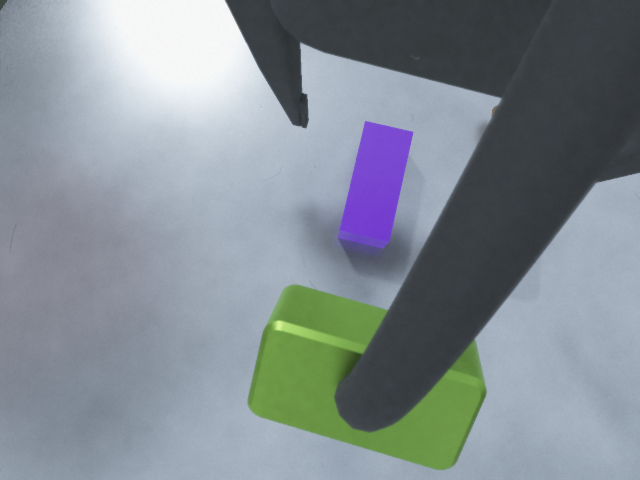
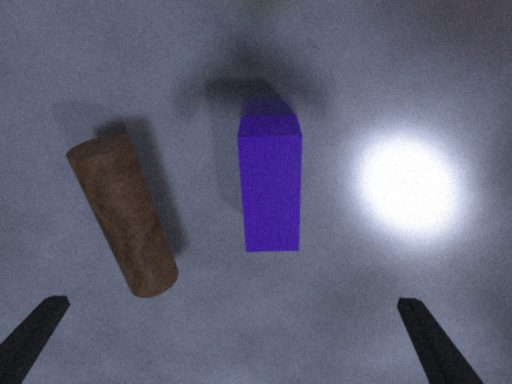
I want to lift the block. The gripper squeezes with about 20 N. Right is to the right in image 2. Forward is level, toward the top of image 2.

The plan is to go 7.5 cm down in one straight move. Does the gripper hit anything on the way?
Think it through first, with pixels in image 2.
Path of the gripper's tip: (231, 300) to (243, 186)
Height above the table: 9.3 cm to 1.8 cm
After 6.6 cm, a finger hits the rod at (124, 197).
Answer: Yes.
